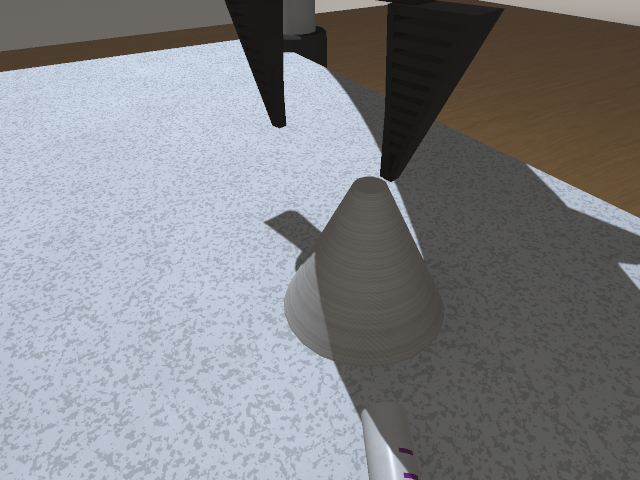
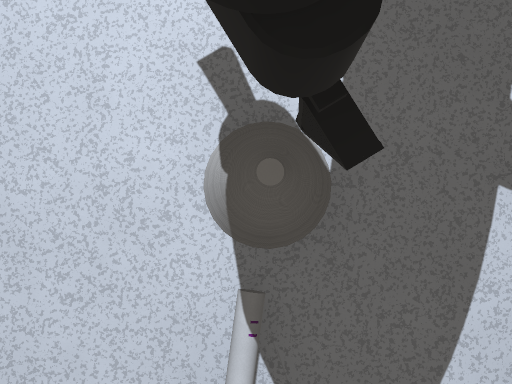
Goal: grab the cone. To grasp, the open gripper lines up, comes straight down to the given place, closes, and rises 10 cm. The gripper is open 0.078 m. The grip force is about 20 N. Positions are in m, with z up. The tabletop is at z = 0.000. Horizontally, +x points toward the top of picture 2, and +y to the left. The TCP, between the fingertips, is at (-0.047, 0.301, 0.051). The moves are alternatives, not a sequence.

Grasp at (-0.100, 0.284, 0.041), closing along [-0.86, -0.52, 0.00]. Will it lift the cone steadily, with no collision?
No

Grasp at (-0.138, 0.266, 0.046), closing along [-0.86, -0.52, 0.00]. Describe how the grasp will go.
A finger hits the cone on the way in.

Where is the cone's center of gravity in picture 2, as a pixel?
(268, 181)

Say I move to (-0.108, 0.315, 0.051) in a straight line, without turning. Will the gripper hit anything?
Yes

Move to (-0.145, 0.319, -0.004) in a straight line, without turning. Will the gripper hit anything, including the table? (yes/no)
yes
